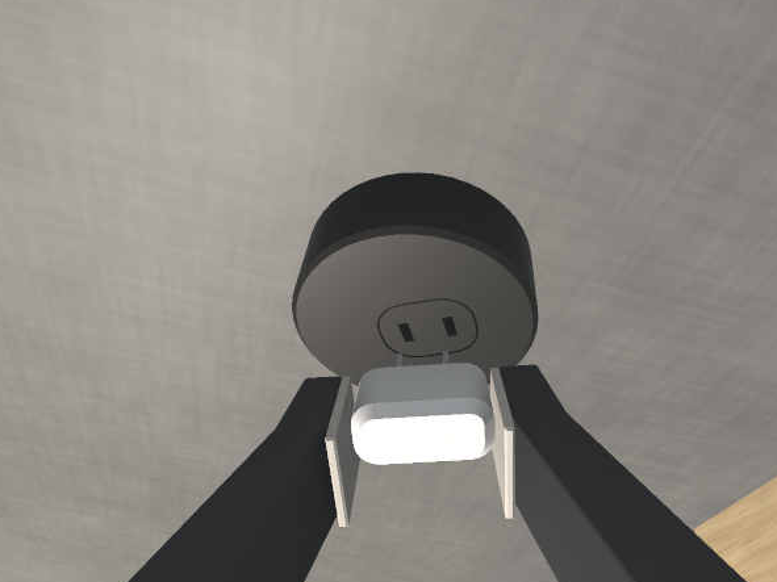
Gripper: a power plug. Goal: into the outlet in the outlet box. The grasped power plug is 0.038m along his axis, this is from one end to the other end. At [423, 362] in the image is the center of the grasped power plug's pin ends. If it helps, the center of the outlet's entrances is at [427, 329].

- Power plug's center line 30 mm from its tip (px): [423, 419]
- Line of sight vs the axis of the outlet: 47 degrees
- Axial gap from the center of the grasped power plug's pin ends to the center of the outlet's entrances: 6.9 mm
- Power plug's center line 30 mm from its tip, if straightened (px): [416, 455]
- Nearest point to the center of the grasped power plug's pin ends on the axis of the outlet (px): [426, 347]
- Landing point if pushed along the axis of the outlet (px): [424, 344]
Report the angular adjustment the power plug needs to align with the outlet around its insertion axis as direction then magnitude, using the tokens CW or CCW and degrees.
CCW 10
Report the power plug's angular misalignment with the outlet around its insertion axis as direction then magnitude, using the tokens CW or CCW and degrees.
CW 10
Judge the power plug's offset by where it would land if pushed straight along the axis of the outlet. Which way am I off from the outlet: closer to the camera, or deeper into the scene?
Deeper into the scene.
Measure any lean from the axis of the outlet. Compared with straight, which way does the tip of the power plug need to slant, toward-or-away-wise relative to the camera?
Toward the camera
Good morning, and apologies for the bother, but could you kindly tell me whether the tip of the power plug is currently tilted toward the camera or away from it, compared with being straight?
Away
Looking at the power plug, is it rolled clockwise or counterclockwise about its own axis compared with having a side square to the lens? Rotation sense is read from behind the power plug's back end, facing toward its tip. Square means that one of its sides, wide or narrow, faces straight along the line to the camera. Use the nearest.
Counterclockwise
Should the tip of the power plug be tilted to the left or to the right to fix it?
The tip should be tilted to the right.
